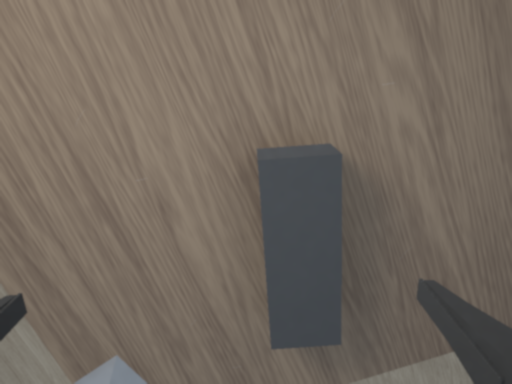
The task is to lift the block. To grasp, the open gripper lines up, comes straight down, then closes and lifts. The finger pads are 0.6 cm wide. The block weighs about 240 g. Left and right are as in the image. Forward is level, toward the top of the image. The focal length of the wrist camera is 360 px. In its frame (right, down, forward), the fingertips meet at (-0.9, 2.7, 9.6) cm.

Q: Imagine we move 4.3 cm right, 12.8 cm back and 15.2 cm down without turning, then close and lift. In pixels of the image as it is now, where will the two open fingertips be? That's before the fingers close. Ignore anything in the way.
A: (230, 324) and (364, 319)

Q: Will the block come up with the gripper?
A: Yes.
